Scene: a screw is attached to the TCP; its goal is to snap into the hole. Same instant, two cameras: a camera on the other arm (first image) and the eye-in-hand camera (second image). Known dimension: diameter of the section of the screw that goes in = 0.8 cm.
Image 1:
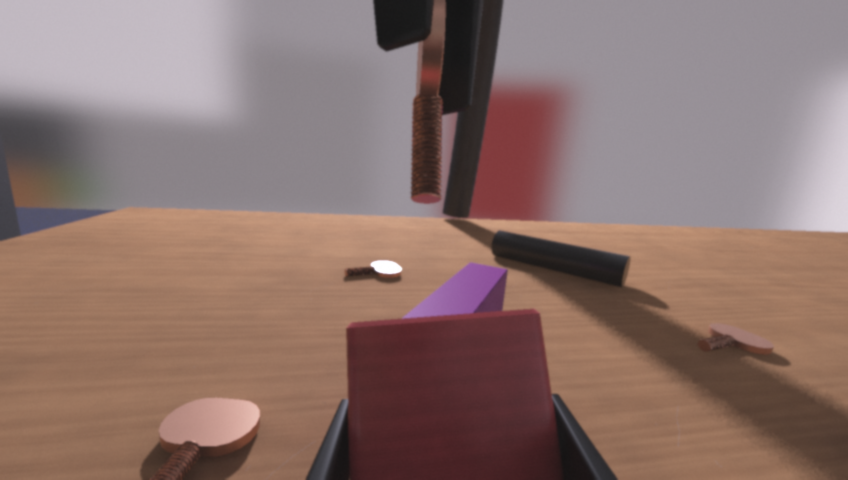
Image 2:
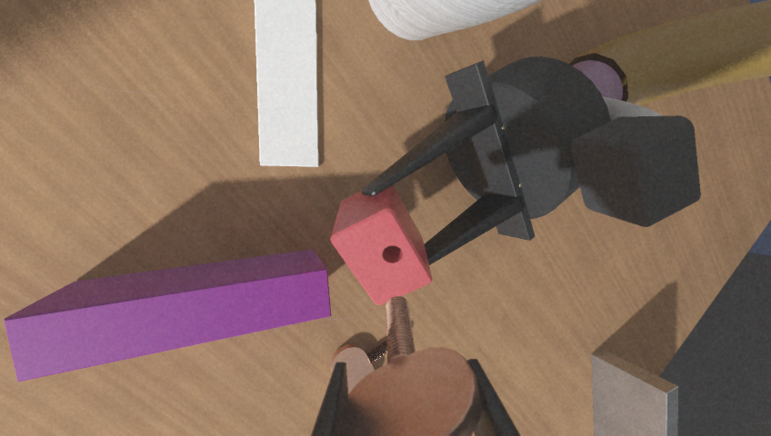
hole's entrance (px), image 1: (446, 315)
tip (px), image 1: (426, 199)
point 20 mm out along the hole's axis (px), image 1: (439, 231)
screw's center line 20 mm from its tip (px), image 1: (427, 125)
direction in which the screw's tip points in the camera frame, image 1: [-0.02, 0.98, -0.18]
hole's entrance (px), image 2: (392, 254)
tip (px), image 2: (397, 305)
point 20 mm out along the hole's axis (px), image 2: (394, 283)
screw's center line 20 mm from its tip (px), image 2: (400, 347)
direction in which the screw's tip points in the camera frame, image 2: [-0.01, -0.34, 0.94]
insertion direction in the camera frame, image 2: [-0.02, -0.43, 0.90]
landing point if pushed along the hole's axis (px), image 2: (394, 259)
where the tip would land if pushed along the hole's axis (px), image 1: (435, 316)

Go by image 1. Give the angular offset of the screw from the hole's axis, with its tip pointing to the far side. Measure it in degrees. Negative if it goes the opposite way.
+1.8

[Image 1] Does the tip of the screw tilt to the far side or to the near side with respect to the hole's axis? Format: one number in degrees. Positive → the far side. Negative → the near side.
+1.8

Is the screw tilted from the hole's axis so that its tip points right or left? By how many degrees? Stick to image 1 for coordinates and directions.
5.2 degrees left

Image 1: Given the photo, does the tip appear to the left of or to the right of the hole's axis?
left

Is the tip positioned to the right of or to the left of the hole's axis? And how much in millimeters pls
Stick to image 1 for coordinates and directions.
2.6 mm left
